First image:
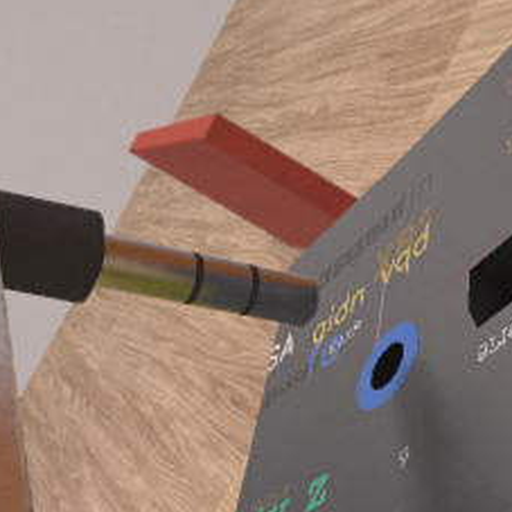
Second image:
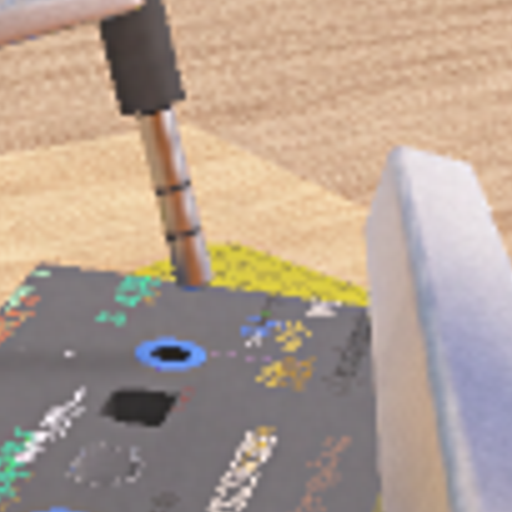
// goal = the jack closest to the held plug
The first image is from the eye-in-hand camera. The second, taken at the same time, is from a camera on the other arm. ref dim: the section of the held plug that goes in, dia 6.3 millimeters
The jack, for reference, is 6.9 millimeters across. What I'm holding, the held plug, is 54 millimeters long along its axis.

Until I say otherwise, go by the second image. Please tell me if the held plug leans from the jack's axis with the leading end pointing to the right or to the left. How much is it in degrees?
Right, 16°
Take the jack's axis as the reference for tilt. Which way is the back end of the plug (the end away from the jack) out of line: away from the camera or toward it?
Away from the camera
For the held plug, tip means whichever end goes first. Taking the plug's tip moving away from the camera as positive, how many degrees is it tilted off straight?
-9°
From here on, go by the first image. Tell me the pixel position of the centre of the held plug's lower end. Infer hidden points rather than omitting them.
(310, 303)
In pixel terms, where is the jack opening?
(387, 365)
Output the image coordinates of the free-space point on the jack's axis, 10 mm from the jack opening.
(324, 329)
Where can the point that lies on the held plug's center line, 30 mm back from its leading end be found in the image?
(87, 257)
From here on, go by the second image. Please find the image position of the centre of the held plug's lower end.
(196, 287)
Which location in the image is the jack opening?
(170, 354)
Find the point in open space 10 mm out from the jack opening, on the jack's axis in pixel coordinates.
(173, 298)
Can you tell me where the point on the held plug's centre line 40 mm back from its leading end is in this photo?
(137, 42)
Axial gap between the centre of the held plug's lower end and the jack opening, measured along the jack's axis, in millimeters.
12.1 mm
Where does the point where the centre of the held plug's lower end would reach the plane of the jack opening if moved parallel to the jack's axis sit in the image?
(193, 354)
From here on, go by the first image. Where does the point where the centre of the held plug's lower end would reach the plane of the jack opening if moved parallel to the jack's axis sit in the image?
(385, 347)
